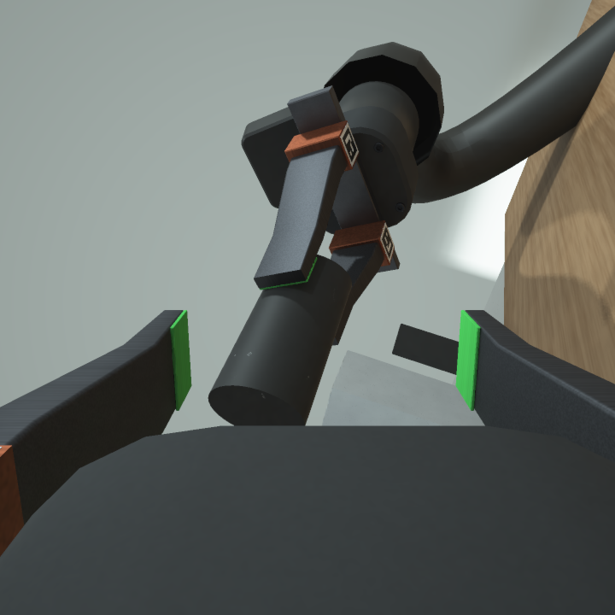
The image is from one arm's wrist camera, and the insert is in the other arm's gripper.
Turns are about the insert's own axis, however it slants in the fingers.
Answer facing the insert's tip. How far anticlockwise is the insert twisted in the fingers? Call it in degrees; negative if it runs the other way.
-31

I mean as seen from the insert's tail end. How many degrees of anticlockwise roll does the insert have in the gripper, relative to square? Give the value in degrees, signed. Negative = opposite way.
+31
